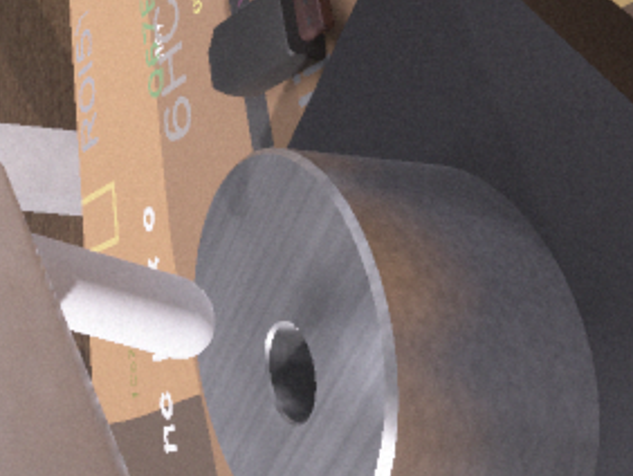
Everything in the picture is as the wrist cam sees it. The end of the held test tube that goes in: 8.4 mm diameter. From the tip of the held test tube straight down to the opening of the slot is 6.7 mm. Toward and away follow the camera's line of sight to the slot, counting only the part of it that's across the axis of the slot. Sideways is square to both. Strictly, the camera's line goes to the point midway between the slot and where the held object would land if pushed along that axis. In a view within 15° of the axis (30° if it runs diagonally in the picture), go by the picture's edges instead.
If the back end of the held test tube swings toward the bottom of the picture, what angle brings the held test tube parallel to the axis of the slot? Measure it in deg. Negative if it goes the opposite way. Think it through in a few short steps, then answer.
Tip at (207, 325)
10 mm back along its center line: (130, 303)
If it were straight, that would be at (124, 318)
The difference has a component of 15.5 px toward the top of the picture
At about 9.94 px/mm, that's 15.5 / 9.94 = 1.6 mm
Its back end leans asin(1.6 / 10) = 9° that way, so its tip points toward the bottom of the picture
Answer: 9

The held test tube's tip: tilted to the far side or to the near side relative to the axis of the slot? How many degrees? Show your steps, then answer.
Tip at (207, 325)
10 mm back along its center line: (130, 303)
If it were straight, that would be at (124, 318)
The difference has a component of 4.6 px to the near side
At about 3.6 px/mm, that's 4.6 / 3.6 = 1.3 mm
Its back end leans asin(1.3 / 10) = 7° that way, so its tip points to the far side
Answer: Far side, 7 degrees

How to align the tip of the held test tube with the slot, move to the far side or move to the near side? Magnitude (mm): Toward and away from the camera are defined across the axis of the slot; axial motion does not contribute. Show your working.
Tip at (207, 325), slot at (289, 372)
Gap along the axis ≈ 6.7 mm
Pushed straight in, it lands at (261, 329)
Its miss has a component of 23.7 px to the far side
Scale that way ≈ 4.81 px/mm
Offset = 23.7 / 4.81 = 4.9 mm
Answer: Near side, 4.9 mm
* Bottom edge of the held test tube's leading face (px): (206, 343)
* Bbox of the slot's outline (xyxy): [266, 324, 314, 421]
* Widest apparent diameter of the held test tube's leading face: 37 px
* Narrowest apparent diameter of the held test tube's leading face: 20 px
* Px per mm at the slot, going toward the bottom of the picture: 10.6
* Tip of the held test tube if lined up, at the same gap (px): (232, 368)
